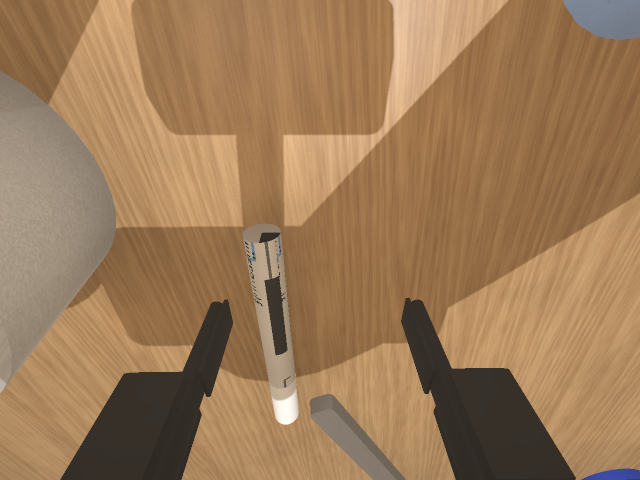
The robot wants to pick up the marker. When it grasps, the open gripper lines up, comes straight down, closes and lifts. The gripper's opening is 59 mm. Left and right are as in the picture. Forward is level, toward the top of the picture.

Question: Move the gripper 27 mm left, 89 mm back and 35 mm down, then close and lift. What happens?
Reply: It's held firmly, and lifts cleanly.

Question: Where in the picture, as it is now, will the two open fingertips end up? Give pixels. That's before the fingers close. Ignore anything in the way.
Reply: (223, 375) and (321, 374)

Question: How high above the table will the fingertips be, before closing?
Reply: 8 mm

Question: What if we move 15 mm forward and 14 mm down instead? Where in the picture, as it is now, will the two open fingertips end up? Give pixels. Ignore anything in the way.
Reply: (234, 251) and (399, 250)

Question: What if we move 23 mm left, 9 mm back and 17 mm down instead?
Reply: (187, 297) and (332, 296)

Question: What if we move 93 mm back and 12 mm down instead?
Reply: (263, 418) and (372, 417)

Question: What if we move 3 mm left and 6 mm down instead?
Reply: (226, 298) and (390, 297)

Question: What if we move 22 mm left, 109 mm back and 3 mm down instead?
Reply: (223, 452) and (331, 450)

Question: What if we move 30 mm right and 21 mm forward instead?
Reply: (319, 260) and (511, 258)

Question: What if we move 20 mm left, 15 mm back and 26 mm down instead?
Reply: (205, 292) and (339, 291)

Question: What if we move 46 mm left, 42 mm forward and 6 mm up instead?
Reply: (12, 207) and (251, 206)
